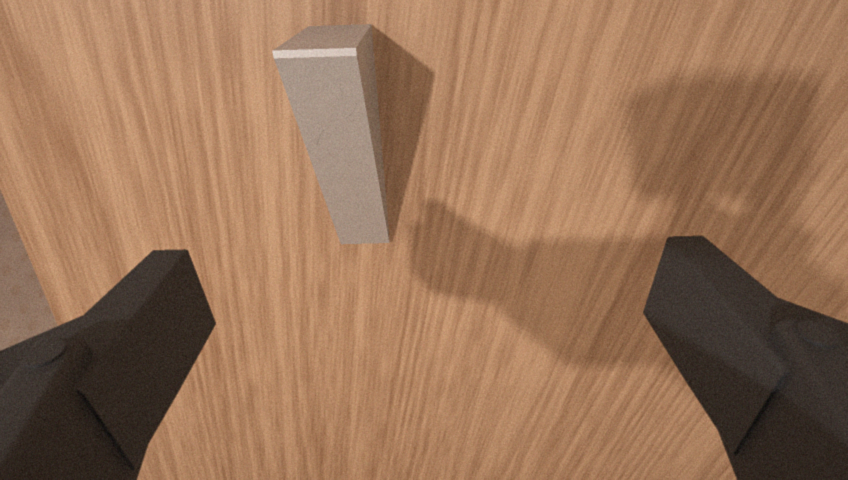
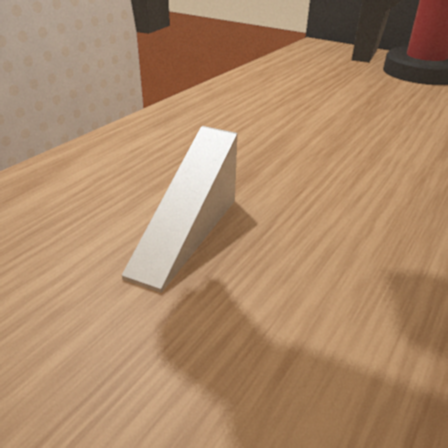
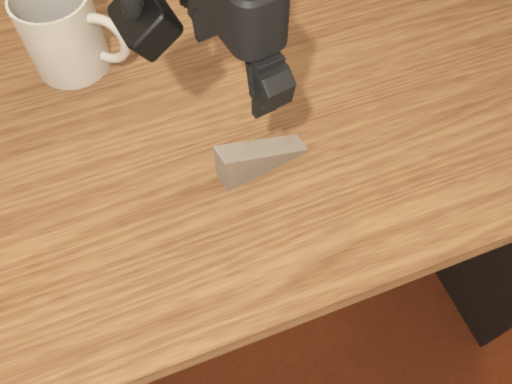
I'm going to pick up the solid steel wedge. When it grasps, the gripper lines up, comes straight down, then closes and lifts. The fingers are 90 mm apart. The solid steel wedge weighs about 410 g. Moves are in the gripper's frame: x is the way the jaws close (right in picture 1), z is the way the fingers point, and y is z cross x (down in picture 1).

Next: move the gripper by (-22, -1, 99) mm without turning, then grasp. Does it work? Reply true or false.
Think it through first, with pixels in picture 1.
Open fingertips: (250, 125) and (483, 118)
Their height above the table: 8 mm
Way in: clear.
The fingers overlap it by 29 mm from their tips.
Width at the pads: 22 mm
Once gripped, the pads press on it head-on.
Weight: about 410 g
Center of mass: (345, 128), 0 mm horizontally from the middle of where it's gripped
The pads can hold that.
Answer: true

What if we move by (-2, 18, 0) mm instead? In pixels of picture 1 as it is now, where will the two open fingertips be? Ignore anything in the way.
(220, 351) and (626, 341)

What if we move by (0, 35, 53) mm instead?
(296, 268) and (558, 261)

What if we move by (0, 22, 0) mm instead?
(232, 365) and (628, 355)

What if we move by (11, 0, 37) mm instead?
(301, 200) and (635, 191)
